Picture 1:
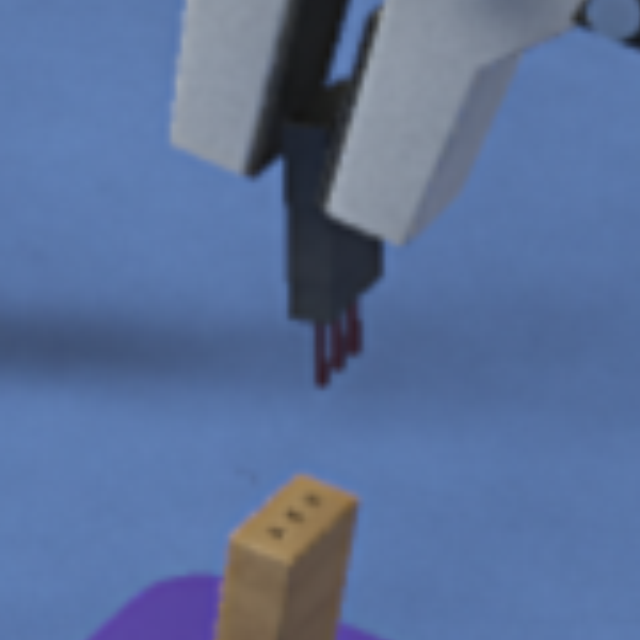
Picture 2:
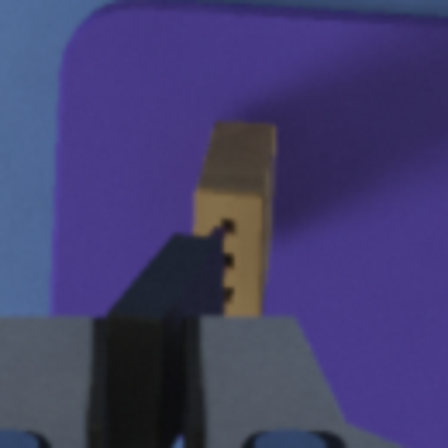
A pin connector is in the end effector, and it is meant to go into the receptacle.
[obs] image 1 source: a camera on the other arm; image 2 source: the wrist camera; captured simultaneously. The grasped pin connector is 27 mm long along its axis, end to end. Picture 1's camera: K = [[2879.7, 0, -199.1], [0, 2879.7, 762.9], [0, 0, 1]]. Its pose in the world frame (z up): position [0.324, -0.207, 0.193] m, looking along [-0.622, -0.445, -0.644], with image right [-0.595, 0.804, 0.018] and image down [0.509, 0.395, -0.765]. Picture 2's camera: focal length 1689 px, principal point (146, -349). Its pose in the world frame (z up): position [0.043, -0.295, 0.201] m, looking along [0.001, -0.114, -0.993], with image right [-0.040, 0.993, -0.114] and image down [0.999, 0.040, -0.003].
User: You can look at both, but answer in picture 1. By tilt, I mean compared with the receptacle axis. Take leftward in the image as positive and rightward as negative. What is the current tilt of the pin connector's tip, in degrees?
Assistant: -9.4°

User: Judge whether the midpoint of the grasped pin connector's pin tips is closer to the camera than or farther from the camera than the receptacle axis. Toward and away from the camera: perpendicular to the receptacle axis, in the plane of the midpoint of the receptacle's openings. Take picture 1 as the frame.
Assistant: Farther

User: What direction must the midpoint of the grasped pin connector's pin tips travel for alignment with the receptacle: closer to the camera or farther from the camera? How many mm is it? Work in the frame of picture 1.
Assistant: Closer, 4.0 mm

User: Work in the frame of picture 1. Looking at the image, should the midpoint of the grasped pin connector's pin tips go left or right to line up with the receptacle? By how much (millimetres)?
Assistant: Left, 1.8 mm

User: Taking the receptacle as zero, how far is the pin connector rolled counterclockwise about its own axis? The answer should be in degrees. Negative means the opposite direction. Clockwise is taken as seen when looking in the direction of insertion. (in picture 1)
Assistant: 2.3

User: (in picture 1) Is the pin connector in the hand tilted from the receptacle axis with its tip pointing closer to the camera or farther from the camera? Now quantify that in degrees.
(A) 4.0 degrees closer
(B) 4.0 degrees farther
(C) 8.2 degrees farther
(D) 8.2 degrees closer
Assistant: A

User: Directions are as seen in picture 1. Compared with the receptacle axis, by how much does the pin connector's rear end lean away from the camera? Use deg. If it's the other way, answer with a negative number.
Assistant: 4.0
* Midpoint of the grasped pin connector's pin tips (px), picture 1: (338, 369)
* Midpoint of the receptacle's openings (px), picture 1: (295, 515)
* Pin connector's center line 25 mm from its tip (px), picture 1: (332, 124)
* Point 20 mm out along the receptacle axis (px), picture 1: (323, 341)
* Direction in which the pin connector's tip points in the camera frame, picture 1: [0.13, 0.82, 0.56]
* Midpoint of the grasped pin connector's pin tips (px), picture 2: (220, 269)
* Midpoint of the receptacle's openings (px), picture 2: (227, 261)
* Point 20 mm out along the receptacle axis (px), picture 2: (213, 340)
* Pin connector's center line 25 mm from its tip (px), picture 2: (142, 378)
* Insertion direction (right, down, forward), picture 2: [0.11, 0.00, 0.99]
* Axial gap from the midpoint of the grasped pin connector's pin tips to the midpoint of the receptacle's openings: 14.6 mm
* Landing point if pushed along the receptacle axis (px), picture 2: (230, 217)
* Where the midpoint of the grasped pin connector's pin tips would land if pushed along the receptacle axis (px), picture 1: (318, 495)
